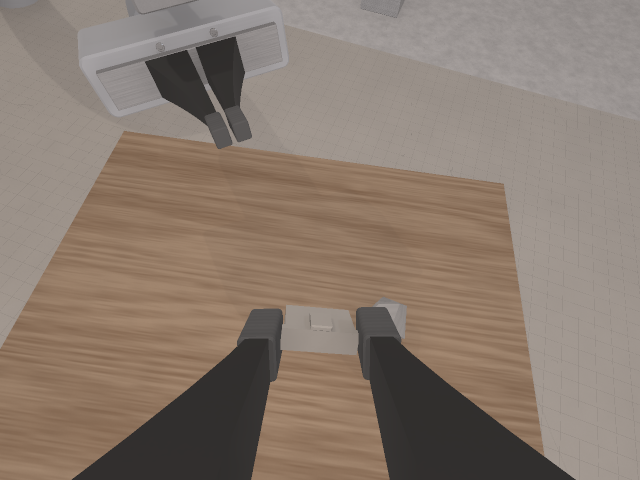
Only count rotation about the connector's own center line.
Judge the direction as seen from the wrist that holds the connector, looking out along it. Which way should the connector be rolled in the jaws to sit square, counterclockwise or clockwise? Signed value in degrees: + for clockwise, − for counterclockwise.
-8

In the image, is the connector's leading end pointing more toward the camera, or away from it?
away

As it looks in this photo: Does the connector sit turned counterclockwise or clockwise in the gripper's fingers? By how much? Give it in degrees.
clockwise, 8°
